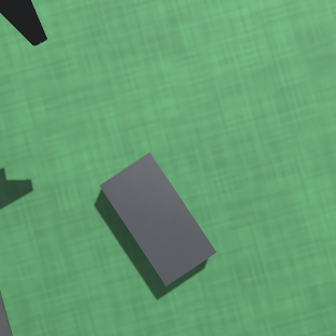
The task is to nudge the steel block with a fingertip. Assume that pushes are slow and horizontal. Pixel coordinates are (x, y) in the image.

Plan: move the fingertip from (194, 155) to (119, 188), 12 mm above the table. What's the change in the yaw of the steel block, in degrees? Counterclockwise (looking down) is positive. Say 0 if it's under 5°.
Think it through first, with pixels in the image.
In the image, it goes mostly left.
The center of mass is at (157, 217).
The push's line passes above the center of mass.
Pushing left, above the center of mass, turns it counterclockwise.
Answer: 36
